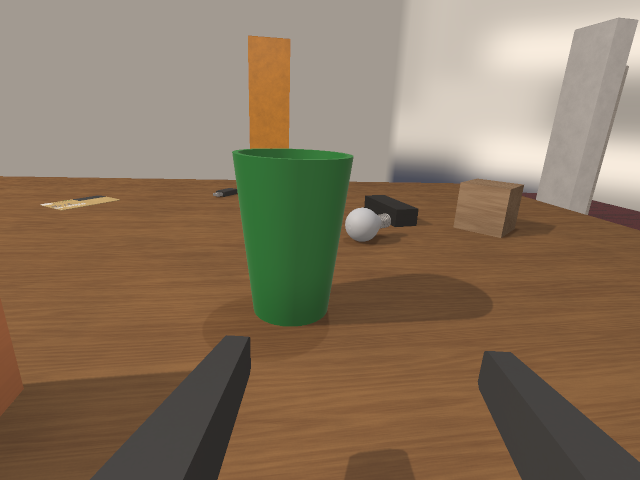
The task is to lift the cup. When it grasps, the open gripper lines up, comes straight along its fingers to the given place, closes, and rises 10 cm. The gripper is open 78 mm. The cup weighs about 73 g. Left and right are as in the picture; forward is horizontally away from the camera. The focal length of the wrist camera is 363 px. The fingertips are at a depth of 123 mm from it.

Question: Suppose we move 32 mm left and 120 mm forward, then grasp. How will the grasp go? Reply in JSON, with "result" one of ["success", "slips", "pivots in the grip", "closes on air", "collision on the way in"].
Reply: {"result": "success"}

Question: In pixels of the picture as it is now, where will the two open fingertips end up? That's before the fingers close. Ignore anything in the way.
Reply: (235, 239) and (354, 245)
